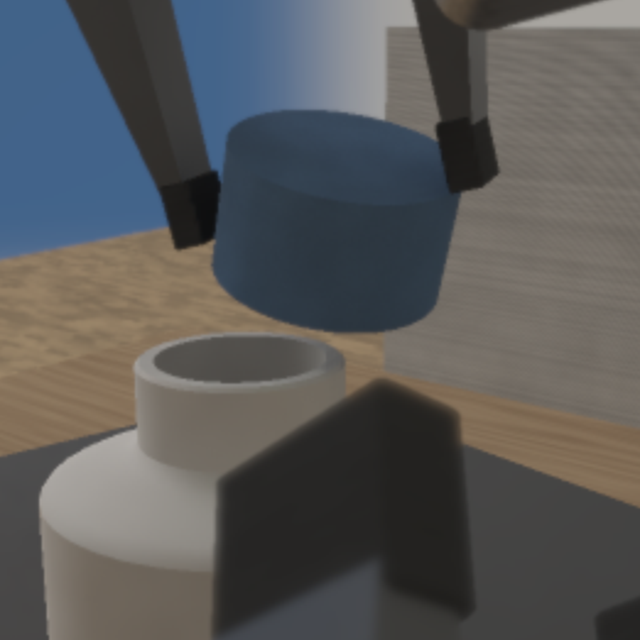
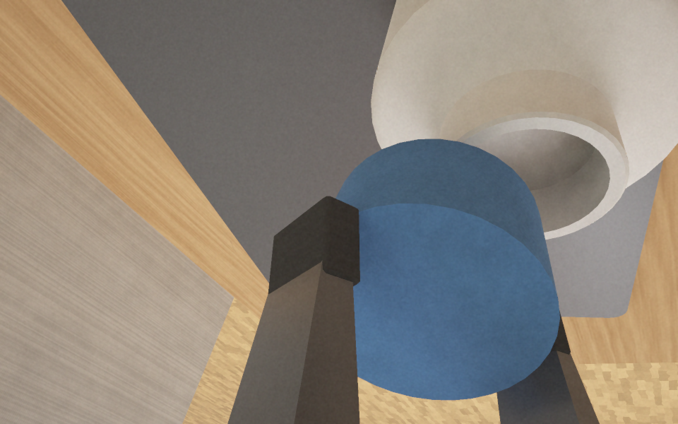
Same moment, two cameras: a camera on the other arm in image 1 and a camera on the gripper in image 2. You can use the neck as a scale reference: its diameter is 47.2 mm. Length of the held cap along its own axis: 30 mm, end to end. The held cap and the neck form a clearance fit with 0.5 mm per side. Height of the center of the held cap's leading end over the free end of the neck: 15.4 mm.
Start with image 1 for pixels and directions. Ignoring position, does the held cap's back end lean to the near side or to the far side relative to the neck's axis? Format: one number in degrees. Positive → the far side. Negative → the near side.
-14.9
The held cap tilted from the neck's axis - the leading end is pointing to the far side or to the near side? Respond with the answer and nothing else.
Far side
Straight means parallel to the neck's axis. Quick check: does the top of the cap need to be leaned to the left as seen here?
Yes.
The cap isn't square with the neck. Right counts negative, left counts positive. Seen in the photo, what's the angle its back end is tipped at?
-8.5°
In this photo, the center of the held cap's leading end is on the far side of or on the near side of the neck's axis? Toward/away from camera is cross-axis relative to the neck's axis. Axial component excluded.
Far side
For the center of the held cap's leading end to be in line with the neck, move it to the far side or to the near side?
Near side
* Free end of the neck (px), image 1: (239, 357)
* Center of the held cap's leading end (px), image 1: (325, 276)
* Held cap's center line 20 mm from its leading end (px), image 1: (338, 197)
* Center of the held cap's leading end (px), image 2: (431, 233)
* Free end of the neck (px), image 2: (525, 187)
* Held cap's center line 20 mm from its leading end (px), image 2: (423, 282)
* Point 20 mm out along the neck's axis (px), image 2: (530, 247)
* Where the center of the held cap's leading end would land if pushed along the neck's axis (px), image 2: (435, 191)
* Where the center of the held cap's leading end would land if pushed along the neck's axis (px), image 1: (325, 341)
